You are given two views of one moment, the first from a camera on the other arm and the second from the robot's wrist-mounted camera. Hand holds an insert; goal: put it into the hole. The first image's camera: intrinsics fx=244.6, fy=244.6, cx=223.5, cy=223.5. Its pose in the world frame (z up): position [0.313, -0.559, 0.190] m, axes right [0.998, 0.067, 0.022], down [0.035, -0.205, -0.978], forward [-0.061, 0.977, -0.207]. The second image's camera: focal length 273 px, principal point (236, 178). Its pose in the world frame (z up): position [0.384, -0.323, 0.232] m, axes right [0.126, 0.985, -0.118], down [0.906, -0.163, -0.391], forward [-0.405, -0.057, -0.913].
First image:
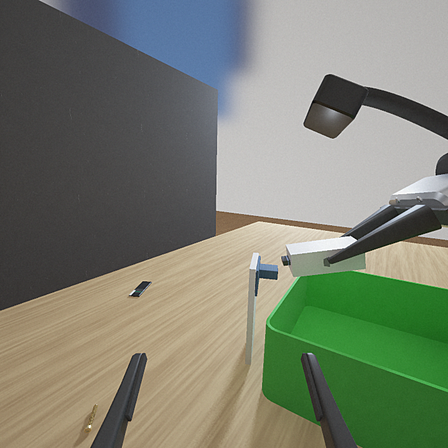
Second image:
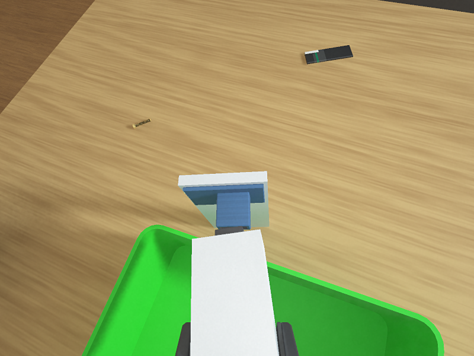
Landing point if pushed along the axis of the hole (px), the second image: (229, 222)
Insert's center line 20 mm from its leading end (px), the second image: (232, 274)
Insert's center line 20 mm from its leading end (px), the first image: (303, 258)
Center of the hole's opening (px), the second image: (233, 228)
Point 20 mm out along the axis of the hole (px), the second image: (233, 270)

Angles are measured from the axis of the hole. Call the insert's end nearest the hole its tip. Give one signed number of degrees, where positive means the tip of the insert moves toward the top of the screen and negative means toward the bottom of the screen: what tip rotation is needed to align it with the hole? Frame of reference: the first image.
12

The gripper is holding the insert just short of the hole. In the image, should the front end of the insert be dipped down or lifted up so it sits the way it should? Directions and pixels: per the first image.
up

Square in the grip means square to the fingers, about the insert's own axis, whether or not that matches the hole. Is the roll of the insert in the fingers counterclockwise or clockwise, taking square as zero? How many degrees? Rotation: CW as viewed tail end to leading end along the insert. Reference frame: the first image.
9° counterclockwise
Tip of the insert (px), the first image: (282, 261)
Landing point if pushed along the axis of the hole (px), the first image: (278, 260)
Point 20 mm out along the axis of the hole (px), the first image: (299, 274)
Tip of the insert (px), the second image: (229, 229)

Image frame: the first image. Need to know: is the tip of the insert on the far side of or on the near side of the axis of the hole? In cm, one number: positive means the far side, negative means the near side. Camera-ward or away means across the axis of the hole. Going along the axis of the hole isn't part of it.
-0.5
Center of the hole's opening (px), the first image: (277, 272)

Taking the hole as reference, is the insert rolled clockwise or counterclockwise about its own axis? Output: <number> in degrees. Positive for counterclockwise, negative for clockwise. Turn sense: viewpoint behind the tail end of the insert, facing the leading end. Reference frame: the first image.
2
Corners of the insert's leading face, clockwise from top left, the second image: (215, 229), (241, 225), (243, 229), (217, 233)

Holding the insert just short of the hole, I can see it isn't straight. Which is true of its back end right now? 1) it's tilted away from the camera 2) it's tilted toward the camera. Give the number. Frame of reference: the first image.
1

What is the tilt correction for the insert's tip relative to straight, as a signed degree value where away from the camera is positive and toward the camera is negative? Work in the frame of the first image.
+2°
